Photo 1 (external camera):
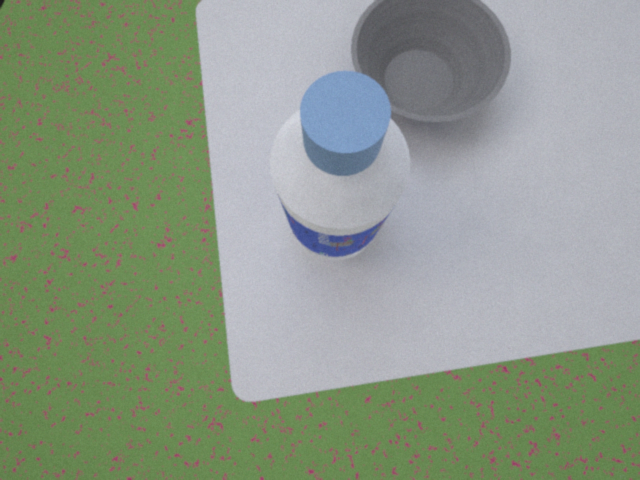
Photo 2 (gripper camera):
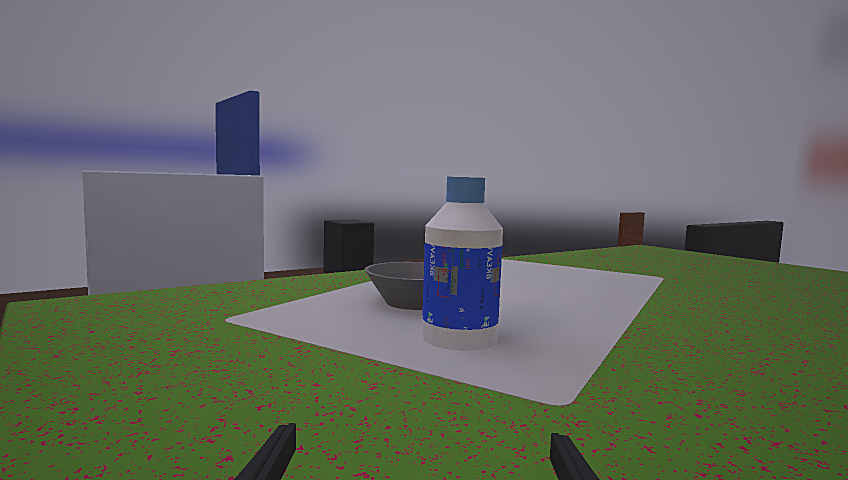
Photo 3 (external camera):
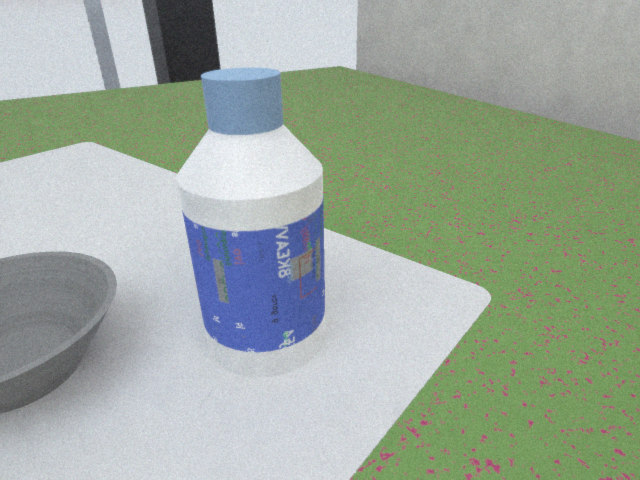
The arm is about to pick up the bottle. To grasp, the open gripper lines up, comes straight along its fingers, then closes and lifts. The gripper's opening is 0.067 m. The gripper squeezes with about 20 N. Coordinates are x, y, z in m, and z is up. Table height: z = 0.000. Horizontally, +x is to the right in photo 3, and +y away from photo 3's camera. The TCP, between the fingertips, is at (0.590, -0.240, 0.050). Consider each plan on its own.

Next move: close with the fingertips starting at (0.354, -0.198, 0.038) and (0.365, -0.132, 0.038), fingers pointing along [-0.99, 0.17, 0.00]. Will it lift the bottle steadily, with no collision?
No

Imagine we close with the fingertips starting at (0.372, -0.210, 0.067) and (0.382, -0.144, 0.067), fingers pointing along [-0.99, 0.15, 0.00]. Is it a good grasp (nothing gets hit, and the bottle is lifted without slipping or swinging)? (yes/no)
no

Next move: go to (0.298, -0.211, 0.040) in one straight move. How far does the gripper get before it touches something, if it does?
About 0.222 m

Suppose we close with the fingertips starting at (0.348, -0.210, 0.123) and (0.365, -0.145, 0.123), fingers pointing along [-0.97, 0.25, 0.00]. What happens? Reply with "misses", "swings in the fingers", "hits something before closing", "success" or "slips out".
slips out

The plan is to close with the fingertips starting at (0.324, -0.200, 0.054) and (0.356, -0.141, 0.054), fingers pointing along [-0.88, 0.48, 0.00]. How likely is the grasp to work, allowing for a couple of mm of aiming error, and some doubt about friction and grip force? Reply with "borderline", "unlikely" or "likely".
likely

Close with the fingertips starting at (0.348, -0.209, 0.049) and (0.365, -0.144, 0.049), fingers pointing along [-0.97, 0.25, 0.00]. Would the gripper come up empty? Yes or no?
No

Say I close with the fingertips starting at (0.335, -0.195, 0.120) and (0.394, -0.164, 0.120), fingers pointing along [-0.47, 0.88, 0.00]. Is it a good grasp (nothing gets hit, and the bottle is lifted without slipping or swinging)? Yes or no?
No

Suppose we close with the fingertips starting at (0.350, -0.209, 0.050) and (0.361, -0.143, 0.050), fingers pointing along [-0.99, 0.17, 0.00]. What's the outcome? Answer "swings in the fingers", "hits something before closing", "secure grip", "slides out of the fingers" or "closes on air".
secure grip

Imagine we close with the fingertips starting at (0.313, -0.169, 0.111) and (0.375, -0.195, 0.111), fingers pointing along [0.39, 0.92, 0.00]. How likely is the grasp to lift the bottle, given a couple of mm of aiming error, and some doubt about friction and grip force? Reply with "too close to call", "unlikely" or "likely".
unlikely

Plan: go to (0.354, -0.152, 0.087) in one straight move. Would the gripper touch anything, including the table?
Yes.
